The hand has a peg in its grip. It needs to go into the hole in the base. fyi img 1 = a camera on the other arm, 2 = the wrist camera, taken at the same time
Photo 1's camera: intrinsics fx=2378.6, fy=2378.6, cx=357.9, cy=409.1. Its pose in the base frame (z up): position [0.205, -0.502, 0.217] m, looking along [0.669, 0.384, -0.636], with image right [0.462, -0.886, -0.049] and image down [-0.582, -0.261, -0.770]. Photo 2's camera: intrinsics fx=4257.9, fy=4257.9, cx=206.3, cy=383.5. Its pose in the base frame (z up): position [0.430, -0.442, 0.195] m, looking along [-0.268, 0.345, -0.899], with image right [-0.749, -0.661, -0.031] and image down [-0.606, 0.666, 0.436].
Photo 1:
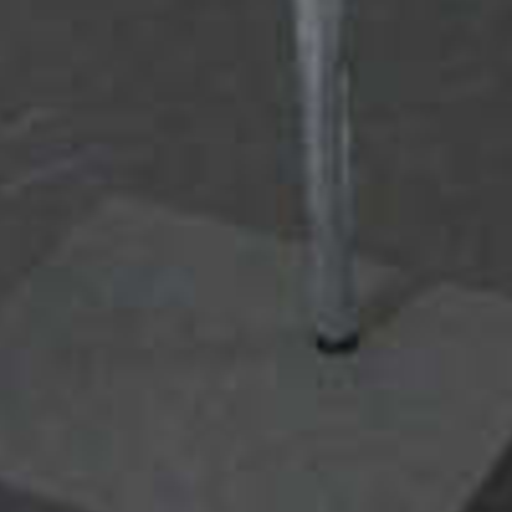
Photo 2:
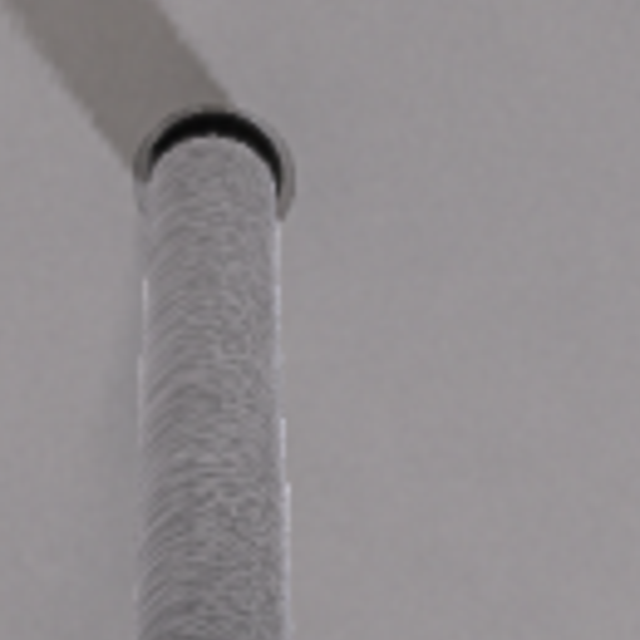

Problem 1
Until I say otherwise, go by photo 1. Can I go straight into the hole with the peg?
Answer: Yes. It's lined up and straight, so push it straight in.
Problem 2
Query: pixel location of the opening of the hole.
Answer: (337, 339)
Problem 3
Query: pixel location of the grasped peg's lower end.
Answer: (337, 330)
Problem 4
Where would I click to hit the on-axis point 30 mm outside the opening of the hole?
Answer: (322, 118)
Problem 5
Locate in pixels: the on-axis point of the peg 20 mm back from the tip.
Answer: (328, 189)
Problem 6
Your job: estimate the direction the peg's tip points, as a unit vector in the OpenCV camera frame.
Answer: [0.04, 0.75, 0.66]
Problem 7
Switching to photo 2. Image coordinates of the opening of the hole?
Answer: (213, 179)
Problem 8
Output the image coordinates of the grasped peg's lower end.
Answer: (211, 190)
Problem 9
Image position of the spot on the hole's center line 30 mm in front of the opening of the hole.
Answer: (185, 557)
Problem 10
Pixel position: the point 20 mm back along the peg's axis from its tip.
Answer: (211, 430)
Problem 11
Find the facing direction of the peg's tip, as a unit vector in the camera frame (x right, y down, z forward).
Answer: [0.00, -0.44, 0.90]
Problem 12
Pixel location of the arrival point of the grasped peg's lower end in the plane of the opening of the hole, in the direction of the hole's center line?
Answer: (212, 177)
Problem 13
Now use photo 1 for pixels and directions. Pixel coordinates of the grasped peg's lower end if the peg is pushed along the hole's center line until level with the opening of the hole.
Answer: (338, 338)
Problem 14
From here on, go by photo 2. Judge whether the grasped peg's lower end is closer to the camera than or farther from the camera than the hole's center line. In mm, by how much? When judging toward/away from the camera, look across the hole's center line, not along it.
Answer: 0.1 mm closer
